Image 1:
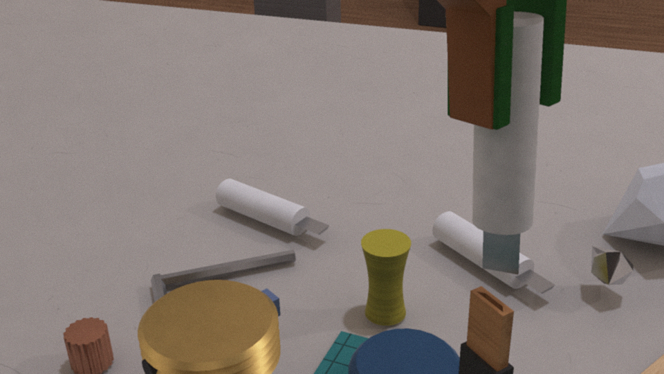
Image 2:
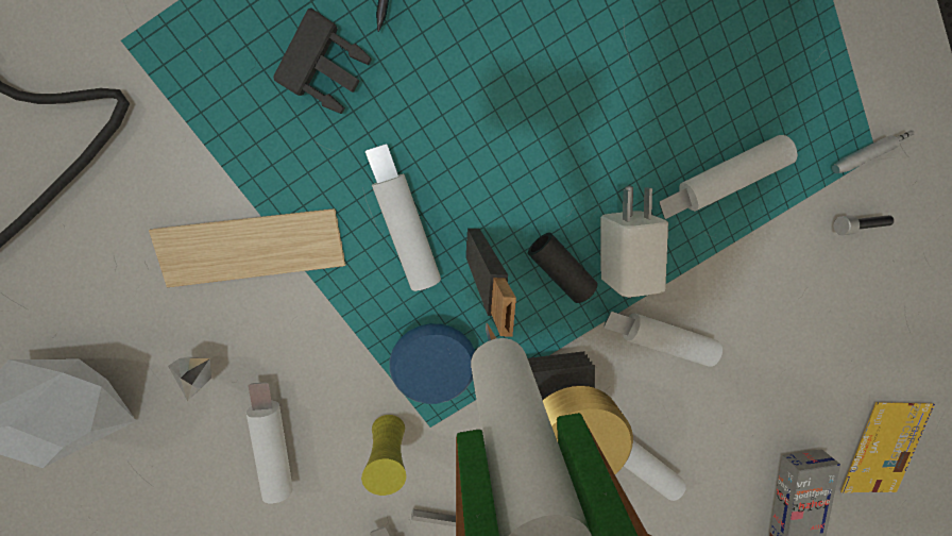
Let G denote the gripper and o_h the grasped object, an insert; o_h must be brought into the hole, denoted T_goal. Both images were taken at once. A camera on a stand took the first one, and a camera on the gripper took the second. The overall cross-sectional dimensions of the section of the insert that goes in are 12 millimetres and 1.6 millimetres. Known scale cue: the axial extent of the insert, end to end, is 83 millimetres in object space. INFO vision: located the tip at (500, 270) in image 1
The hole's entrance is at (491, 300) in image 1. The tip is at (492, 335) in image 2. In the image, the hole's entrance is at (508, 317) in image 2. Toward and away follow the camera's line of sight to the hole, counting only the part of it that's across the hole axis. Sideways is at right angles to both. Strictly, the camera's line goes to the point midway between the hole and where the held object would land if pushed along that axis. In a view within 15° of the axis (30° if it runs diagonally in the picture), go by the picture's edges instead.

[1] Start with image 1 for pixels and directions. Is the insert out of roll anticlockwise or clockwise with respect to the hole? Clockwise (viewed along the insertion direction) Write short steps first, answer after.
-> Across its tip, its midline runs from (484, 267) to (517, 273)
Matched to the hole, that would run from (489, 263) to (512, 277)
So it's rolled about 33° anticlockwise
Answer: anticlockwise
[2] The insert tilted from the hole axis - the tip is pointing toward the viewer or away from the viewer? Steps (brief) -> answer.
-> If it were straight, the insert would be seen about 55° from end-on
It's seen about 59° from end-on
Its tail end leans 59 - 55 = 4° away from the viewer, so its tip points toward the viewer
Answer: toward
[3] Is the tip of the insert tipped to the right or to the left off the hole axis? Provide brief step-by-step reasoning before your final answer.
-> Tip at (500, 270)
30 mm back along its center line: (503, 187)
If it were straight, that would be at (508, 191)
The difference has a component of 5.2 px to the left
At about 3.3 px/mm, that's 5.2 / 3.3 = 1.6 mm
Its tail end leans asin(1.6 / 30) = 3° that way, so its tip points to the right
Answer: right
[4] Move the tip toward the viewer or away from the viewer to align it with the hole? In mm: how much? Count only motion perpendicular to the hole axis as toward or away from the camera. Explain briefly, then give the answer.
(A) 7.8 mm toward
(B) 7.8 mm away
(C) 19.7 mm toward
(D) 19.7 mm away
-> Image 1: tip at (500, 270), hole at (491, 300)
Image 2: tip at (492, 335), hole at (508, 317)
Let g be the gap along the axis, d the offset away from image 1's camera, and s the offset to the right in image 1
s ≈ 2.0 mm
In image 1 it looks 10.1 mm out along the axis: 0.79 g + 0.61 d = 10.1
In image 2 it looks -8.0 mm across the axis (right is positive): -0.95 d - 0.3 s = -8.0
Solving: g = 6.8 mm, d = 7.8 mm
Answer: A
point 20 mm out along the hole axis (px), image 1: (496, 249)
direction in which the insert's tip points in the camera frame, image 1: [0.06, 0.91, 0.42]
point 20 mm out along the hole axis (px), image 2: (519, 340)
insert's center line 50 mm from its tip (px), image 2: (517, 432)
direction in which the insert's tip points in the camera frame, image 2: [-0.10, -0.38, 0.92]
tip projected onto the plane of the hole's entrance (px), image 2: (489, 327)
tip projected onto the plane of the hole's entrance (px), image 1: (499, 287)
